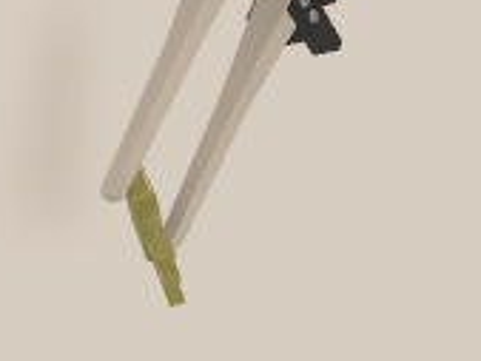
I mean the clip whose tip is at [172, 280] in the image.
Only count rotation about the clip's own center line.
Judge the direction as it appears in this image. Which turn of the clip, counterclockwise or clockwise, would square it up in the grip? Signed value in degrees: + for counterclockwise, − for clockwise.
30
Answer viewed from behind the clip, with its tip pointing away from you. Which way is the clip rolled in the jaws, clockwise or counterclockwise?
counterclockwise
